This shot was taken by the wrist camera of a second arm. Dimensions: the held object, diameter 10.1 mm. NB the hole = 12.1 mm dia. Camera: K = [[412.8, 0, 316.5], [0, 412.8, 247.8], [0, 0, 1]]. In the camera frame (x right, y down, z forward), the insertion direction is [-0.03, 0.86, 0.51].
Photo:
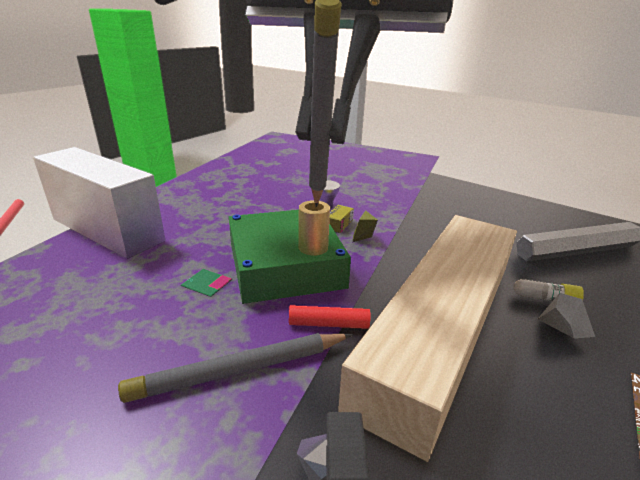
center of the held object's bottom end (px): x=316, y=206
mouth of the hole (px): x=314, y=206
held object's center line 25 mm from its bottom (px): x=318, y=176
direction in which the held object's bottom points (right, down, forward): [-0.04, 0.59, 0.81]

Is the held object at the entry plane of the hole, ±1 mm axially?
yes
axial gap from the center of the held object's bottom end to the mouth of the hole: 0 mm
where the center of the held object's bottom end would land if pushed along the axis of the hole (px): x=316, y=207
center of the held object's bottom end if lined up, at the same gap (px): x=314, y=206

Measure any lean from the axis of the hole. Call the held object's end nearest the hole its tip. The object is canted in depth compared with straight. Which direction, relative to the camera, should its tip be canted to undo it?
Toward the camera

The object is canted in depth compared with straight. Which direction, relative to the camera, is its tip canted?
Away from the camera

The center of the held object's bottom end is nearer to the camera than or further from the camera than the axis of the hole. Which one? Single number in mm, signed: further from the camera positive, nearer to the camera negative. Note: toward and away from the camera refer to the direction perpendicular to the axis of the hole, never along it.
-1

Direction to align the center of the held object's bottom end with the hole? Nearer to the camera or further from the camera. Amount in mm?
further, 1 mm

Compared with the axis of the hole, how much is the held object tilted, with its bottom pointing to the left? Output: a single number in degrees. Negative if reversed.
1
